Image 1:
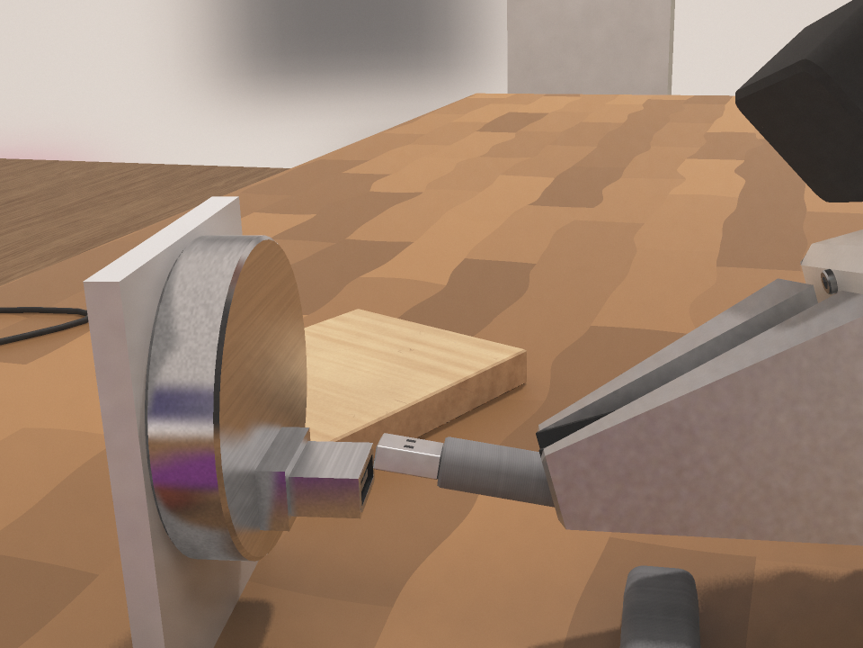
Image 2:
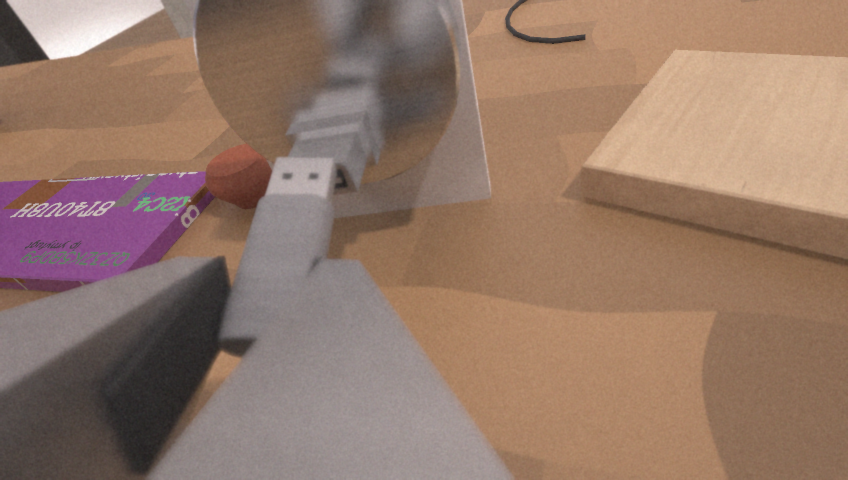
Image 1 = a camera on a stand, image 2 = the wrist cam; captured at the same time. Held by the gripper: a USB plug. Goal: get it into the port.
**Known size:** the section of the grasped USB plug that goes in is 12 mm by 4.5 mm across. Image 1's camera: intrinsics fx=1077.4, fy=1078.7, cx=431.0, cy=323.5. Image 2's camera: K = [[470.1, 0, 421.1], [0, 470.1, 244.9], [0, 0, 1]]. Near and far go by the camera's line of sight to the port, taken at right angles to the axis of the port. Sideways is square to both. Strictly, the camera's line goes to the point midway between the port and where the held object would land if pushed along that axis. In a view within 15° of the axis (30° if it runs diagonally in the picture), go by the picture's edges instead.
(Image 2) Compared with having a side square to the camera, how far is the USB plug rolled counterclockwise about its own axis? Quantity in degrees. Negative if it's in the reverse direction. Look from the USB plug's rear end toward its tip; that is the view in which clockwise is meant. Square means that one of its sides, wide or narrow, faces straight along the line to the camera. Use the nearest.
20
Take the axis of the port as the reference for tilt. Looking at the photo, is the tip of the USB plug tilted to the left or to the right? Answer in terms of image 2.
To the left.
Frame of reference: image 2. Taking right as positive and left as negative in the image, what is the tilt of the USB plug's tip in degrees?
-7°
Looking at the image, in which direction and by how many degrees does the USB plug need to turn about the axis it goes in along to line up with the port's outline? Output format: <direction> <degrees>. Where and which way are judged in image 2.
counterclockwise 13
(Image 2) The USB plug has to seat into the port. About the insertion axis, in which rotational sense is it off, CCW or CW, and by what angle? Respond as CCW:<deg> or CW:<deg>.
CW:13
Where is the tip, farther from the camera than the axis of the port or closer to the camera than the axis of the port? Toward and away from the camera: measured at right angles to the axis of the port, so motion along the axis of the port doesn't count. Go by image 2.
closer
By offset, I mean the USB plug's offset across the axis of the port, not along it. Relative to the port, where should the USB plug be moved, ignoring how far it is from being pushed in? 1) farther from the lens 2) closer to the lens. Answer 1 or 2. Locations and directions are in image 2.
1
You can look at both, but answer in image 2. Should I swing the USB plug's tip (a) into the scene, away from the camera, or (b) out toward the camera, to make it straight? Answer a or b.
a
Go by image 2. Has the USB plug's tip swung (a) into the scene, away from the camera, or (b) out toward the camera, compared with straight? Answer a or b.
b
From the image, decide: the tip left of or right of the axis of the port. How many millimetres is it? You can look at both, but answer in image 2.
left, 4 mm
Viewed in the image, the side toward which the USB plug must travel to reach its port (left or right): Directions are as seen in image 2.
Right
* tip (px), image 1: (378, 450)
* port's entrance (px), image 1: (367, 479)
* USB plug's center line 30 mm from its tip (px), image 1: (536, 477)
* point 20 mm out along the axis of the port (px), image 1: (472, 482)
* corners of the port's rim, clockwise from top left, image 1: (372, 453), (373, 476), (361, 507), (360, 482)
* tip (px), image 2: (307, 165)
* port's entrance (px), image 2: (319, 181)
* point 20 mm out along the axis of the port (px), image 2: (294, 242)
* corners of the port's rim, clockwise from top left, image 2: (289, 176), (341, 168), (348, 187), (297, 194)
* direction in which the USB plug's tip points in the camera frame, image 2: [0.02, -0.79, 0.61]
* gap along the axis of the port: 2 mm
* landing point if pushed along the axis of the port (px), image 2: (310, 159)
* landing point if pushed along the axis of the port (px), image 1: (365, 450)
